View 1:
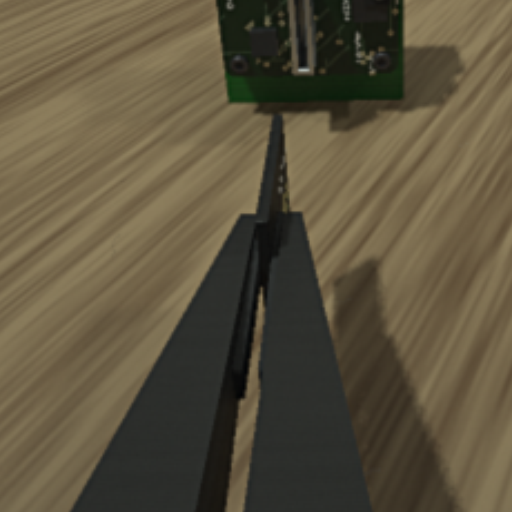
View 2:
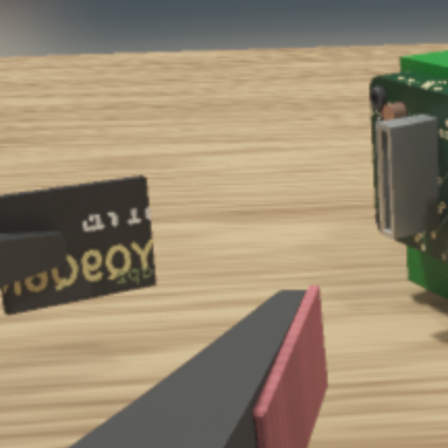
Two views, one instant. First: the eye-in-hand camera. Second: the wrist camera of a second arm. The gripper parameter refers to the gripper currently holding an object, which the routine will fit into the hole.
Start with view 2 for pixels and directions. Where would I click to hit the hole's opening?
(385, 181)
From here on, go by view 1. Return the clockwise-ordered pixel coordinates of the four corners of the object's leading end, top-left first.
(272, 114), (283, 114), (290, 209), (280, 209)
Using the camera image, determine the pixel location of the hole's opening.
(300, 33)
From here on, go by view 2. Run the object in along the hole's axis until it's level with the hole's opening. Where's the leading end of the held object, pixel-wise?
(385, 182)
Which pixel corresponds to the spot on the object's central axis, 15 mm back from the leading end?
(81, 242)
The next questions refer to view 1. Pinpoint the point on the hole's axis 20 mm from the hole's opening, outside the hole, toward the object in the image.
(295, 67)
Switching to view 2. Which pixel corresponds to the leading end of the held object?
(150, 231)
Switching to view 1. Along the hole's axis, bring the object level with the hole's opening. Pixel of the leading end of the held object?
(301, 33)
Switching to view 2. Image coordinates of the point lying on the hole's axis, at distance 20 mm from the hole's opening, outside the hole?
(314, 196)
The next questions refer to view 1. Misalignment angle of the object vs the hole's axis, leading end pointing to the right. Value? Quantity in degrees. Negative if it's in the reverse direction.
-0.8
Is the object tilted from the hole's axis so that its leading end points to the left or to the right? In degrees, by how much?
left, 0.8°
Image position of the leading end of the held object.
(281, 163)
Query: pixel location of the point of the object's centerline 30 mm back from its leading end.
(267, 270)
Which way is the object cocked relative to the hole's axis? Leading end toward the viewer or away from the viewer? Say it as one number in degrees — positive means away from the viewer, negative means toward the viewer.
2.7
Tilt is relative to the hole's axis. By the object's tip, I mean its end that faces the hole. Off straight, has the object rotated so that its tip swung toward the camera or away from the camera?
Away from the camera
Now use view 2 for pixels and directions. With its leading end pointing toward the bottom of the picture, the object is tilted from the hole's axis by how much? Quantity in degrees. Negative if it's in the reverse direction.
2.0
